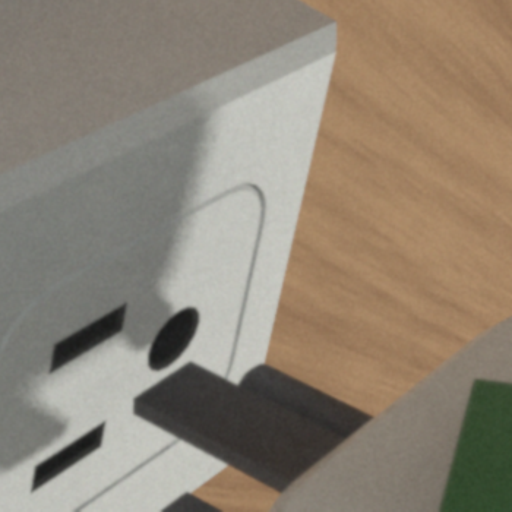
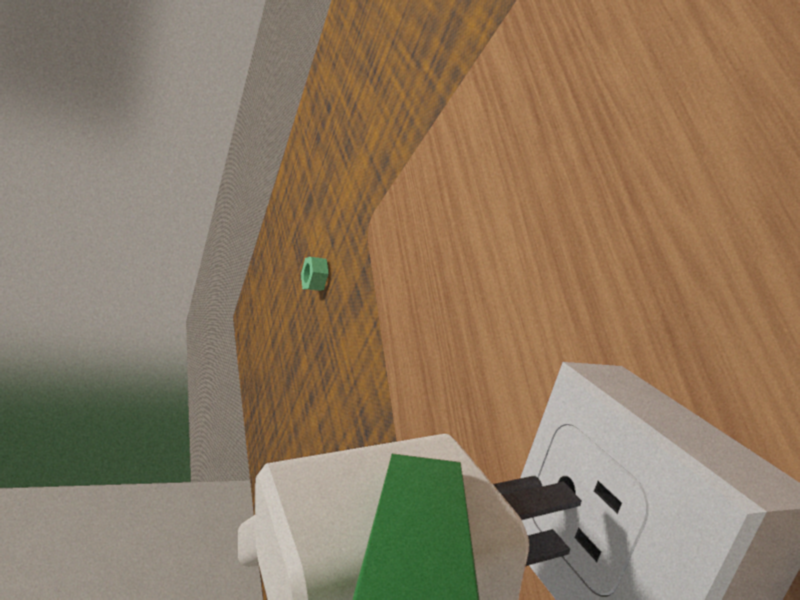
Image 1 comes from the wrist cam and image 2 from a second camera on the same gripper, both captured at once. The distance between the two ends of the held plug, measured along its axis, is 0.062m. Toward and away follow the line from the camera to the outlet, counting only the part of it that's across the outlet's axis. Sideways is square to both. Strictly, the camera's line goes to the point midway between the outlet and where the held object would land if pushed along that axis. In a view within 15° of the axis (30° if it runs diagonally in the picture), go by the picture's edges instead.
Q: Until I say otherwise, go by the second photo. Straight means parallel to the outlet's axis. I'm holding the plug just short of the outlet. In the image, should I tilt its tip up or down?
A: Down
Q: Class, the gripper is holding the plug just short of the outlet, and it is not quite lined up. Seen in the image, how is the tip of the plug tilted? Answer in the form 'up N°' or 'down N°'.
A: up 7.7°
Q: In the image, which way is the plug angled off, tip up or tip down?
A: Tip up
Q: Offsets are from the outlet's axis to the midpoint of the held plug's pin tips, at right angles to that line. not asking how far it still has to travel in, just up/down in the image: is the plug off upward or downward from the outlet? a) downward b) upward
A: b
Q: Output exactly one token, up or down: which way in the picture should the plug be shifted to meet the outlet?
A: down
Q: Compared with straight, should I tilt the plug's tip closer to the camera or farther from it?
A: Farther from the camera.
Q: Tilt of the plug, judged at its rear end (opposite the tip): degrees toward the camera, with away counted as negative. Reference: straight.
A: -7.0°
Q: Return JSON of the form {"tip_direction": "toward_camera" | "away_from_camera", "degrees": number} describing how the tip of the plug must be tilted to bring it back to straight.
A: {"tip_direction": "away_from_camera", "degrees": 7.0}
